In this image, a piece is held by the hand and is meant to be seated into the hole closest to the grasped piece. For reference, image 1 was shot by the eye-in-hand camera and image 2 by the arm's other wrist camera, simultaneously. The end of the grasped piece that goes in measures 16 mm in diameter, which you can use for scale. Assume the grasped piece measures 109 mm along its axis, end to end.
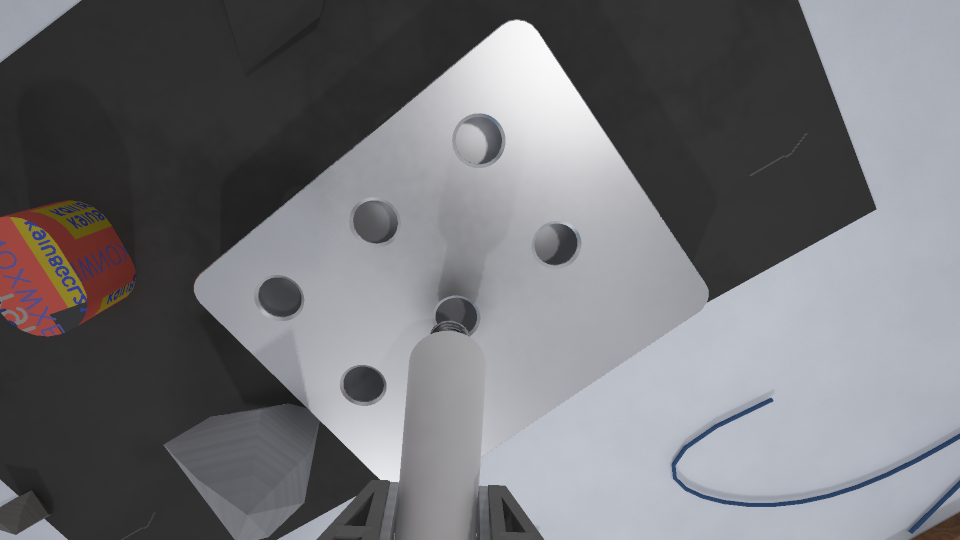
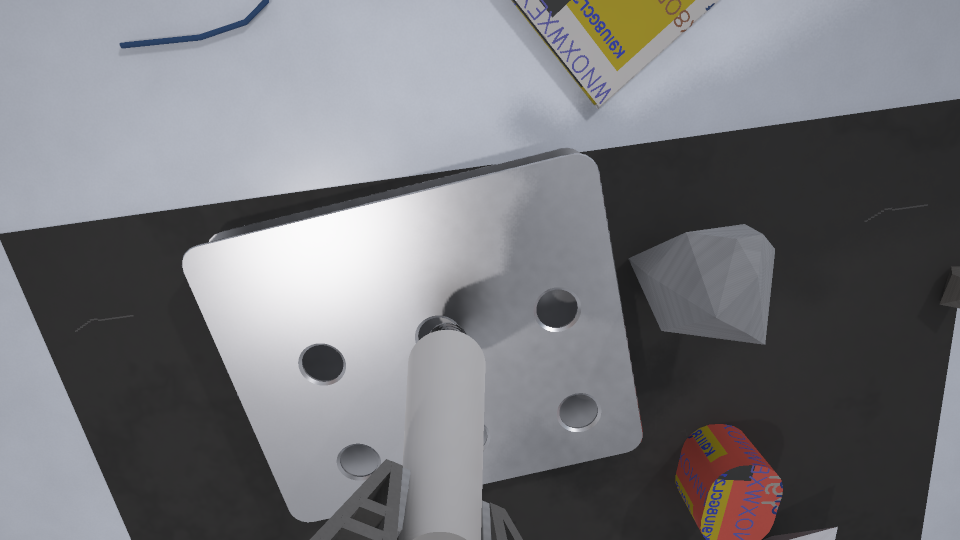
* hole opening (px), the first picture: [456, 318]
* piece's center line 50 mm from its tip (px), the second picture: [445, 407]

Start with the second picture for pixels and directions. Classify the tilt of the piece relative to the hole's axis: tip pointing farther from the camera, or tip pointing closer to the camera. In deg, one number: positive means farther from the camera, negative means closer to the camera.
1
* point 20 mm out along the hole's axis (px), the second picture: [436, 360]
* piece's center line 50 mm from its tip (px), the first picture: [444, 412]
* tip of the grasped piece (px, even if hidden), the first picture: [449, 338]
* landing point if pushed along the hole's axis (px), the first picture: [450, 328]
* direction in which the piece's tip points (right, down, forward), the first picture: [-0.03, -0.34, 0.94]

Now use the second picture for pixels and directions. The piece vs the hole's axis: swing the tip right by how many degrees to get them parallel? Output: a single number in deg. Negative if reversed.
1
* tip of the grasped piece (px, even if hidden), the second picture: [447, 340]
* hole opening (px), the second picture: [438, 337]
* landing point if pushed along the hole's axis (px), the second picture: [448, 330]
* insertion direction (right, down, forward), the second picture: [-0.04, -0.32, 0.95]
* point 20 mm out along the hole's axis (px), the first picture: [455, 339]

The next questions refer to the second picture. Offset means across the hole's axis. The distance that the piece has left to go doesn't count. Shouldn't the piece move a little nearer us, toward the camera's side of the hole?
No

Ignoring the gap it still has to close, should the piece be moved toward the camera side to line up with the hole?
No
